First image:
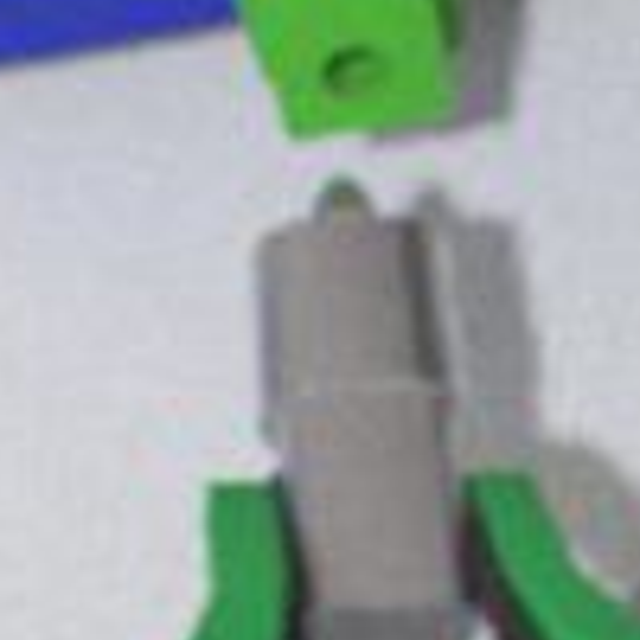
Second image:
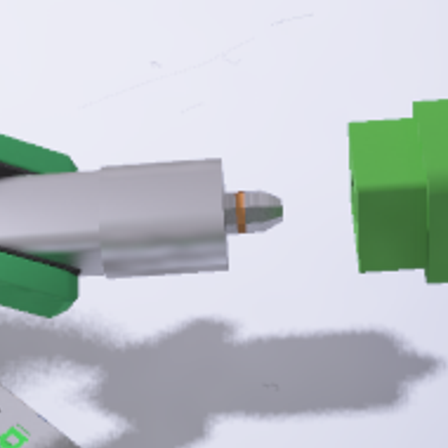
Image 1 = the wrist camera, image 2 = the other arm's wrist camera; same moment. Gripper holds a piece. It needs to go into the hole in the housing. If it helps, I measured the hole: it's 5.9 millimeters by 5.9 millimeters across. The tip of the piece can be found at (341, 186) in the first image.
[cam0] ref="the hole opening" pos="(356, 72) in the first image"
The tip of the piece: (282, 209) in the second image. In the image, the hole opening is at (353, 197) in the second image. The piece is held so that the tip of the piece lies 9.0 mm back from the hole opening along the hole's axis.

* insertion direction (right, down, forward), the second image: [1.00, -0.07, 0.00]
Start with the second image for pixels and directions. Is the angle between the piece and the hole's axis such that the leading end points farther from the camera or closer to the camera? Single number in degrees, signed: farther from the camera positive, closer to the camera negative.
0
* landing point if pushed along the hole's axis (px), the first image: (332, 105)
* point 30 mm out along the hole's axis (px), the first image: (390, 371)
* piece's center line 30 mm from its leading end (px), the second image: (48, 226)
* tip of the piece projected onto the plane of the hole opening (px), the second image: (352, 204)
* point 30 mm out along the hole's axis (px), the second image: (115, 214)
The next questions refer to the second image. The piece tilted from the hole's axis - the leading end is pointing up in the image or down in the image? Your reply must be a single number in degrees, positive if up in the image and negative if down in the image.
0
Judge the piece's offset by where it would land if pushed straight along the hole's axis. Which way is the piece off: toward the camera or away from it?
Away from the camera, 4 mm.
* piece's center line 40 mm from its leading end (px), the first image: (383, 629)
